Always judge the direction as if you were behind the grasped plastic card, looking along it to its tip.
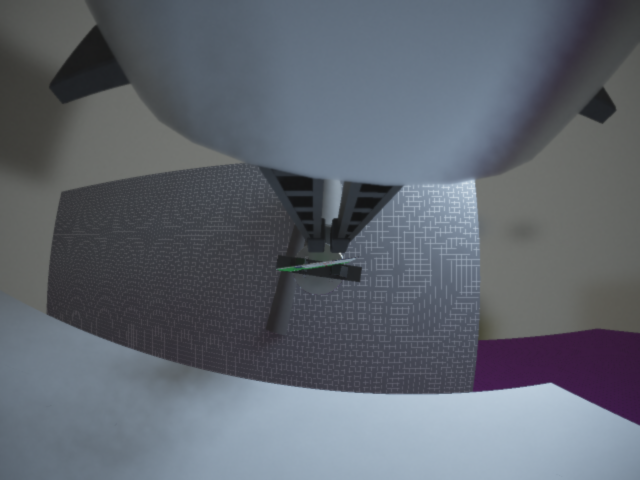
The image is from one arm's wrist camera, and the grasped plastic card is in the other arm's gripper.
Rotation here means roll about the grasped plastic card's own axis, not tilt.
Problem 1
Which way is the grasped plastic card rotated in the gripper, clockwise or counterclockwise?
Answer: Clockwise

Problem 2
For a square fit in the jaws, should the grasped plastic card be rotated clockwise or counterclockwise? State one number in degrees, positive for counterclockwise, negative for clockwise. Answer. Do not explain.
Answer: +17
